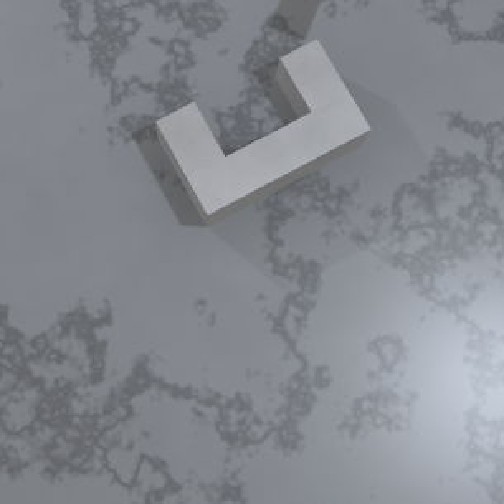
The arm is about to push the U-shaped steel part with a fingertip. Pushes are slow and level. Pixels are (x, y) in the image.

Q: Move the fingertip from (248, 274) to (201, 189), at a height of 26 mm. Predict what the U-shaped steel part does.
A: It slides, and turns clockwise by about 15° (seen from above).
